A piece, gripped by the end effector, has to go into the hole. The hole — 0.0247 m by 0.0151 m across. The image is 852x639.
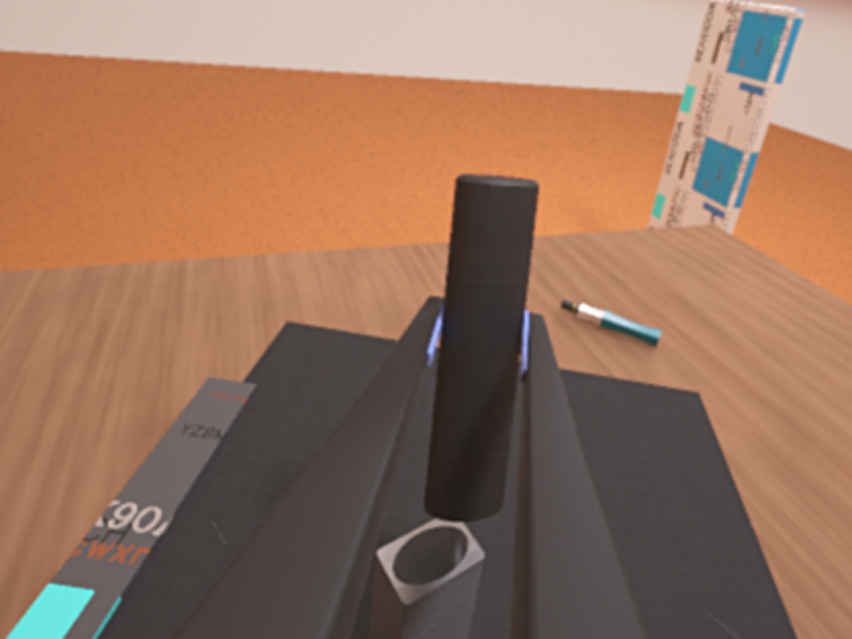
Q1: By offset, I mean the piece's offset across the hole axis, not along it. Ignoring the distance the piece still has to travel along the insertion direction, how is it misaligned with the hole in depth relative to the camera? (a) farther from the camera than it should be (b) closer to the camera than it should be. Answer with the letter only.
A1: a
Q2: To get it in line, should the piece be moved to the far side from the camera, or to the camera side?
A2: To the camera side, 7 mm.
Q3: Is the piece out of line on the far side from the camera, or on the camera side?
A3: On the far side from the camera, 7 mm.
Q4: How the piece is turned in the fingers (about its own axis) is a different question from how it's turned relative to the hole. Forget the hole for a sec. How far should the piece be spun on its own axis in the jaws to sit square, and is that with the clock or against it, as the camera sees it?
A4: 19.5 degrees with the clock
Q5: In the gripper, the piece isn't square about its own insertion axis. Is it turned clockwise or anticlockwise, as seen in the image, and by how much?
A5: anticlockwise, 19.5°
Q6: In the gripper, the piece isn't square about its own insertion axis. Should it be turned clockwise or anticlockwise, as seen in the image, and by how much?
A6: clockwise, 19.5°
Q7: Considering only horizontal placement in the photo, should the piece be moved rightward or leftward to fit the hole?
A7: It should be moved leftward.
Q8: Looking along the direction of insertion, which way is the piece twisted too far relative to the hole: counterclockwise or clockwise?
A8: clockwise
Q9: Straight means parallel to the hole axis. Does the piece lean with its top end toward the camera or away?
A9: away
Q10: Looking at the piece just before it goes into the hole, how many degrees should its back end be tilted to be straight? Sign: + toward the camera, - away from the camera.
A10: +13.8°
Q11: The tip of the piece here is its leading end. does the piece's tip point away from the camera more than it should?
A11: no
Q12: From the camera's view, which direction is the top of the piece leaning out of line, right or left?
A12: Left
